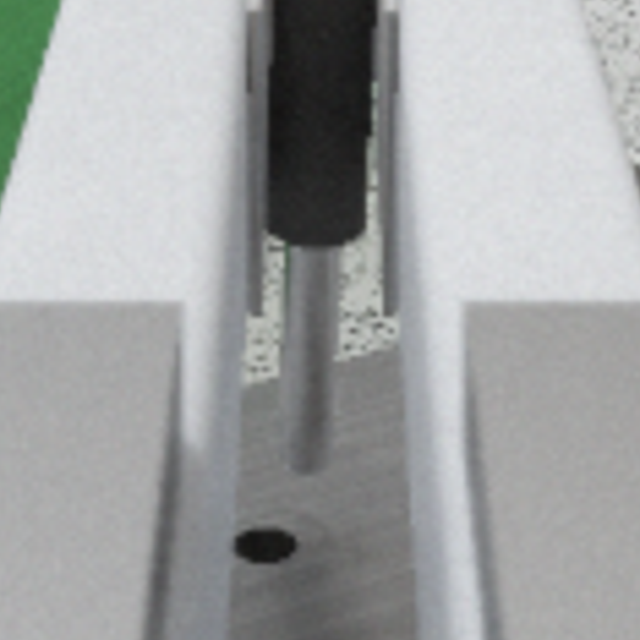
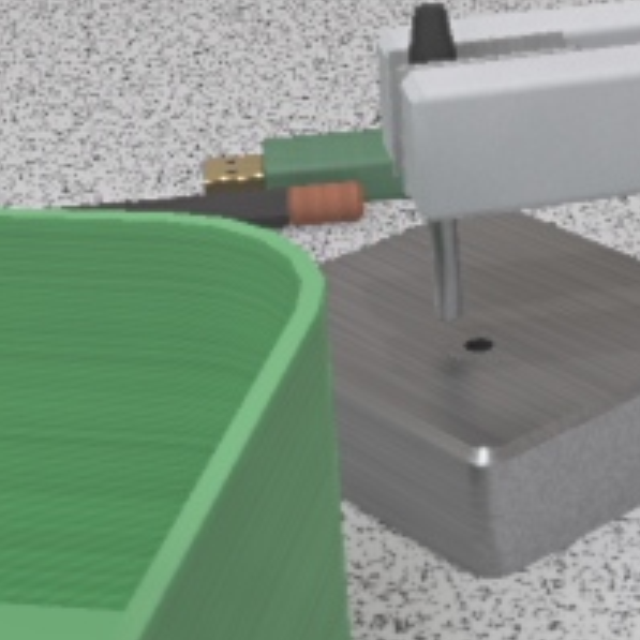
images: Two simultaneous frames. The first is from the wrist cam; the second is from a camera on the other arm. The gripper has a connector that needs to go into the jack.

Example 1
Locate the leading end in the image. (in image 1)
(303, 465)

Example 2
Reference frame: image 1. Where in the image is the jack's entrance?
(265, 545)

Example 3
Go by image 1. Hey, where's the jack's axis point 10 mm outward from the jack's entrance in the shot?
(264, 412)

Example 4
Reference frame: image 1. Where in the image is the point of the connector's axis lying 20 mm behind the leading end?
(315, 198)

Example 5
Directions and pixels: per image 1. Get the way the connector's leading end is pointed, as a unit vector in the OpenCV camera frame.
[-0.04, 0.98, 0.21]

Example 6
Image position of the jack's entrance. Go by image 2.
(479, 345)

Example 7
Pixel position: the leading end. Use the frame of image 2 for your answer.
(449, 317)

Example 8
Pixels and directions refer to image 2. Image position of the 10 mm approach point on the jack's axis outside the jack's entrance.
(475, 284)

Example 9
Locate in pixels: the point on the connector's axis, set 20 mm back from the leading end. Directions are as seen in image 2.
(441, 191)

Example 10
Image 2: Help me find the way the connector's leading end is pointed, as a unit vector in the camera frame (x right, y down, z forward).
[0.06, 0.96, 0.28]

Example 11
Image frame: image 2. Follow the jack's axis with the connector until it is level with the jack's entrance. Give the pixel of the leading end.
(450, 341)

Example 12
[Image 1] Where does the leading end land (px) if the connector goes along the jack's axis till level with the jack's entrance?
(304, 515)

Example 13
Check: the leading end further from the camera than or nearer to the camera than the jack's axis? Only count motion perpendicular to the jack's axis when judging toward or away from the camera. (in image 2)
further

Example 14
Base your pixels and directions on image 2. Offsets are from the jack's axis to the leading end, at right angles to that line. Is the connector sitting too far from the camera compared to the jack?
Yes

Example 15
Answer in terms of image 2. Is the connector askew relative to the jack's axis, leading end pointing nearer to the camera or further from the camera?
nearer

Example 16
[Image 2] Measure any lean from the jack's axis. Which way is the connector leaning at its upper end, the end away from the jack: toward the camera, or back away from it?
Back away from it

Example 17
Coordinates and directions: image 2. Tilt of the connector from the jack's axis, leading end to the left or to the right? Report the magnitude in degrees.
0 degrees

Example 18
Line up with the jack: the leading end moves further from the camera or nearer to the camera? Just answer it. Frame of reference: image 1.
nearer

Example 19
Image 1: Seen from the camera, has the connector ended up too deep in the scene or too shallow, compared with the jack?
Too deep

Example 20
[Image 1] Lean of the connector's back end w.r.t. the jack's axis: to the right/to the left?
right

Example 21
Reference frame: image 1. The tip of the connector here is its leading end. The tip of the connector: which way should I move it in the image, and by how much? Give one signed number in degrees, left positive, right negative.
-2°
